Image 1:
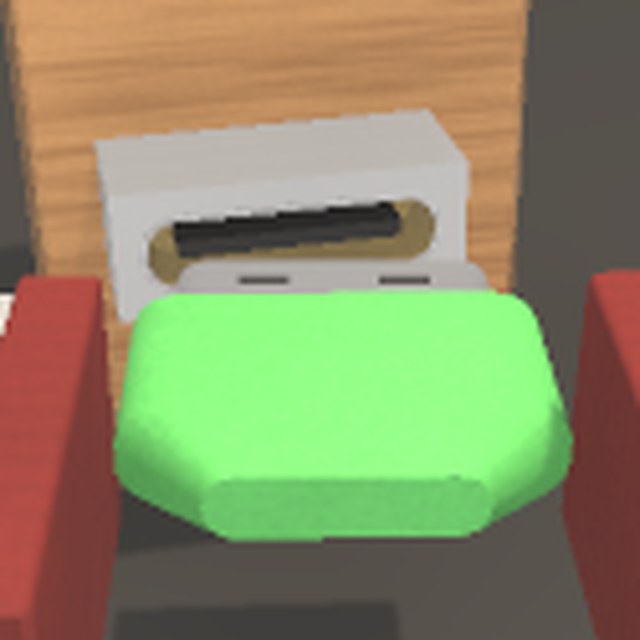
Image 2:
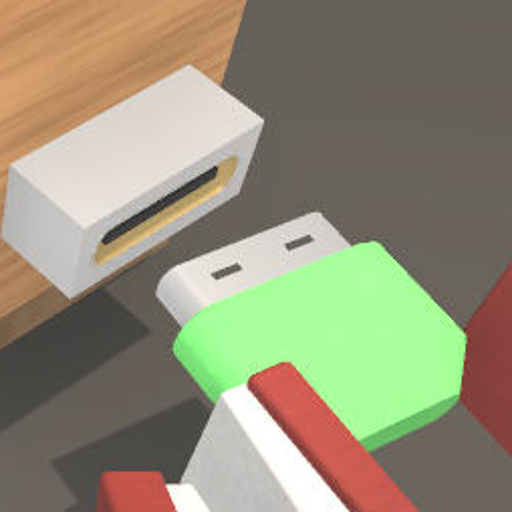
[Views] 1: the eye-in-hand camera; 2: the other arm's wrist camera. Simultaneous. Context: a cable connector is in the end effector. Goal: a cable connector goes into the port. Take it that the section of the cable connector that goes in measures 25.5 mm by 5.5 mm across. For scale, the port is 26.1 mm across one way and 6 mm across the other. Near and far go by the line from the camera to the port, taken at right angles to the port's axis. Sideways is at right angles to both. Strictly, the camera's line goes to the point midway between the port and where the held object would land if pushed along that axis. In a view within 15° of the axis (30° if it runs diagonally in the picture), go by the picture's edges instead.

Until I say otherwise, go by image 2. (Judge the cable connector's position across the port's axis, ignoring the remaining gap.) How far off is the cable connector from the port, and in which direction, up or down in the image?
1 mm up
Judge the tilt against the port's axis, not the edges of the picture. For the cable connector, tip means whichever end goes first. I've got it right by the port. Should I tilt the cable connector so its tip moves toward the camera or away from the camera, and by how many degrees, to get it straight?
Tip toward the camera, 6.6°
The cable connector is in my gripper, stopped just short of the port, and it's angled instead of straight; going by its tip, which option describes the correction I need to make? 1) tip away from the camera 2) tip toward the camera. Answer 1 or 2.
2
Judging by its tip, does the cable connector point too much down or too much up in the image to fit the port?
up
